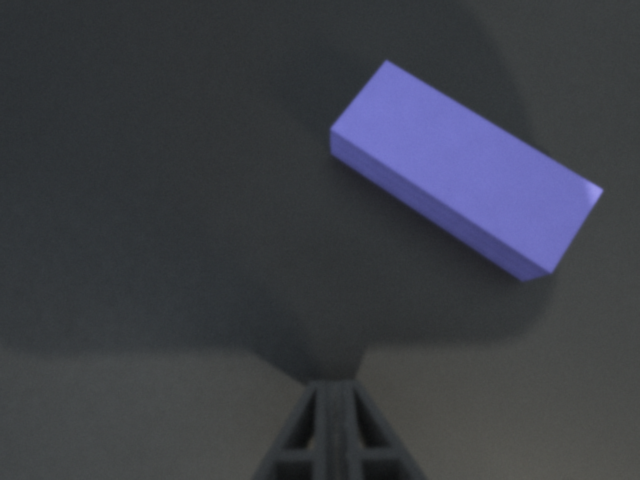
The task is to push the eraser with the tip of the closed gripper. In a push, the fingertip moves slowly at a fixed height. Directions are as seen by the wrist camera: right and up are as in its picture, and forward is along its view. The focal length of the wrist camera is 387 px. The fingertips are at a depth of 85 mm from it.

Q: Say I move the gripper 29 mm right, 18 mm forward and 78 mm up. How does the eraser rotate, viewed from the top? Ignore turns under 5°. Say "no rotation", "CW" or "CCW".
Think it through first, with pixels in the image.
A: The push goes from [335, 399] to [441, 80].
In the image, it goes mostly up.
The center of mass is at [453, 169].
The push's line passes left of the center of mass.
Pushing up, left of the center of mass, turns it clockwise.
Answer: CW
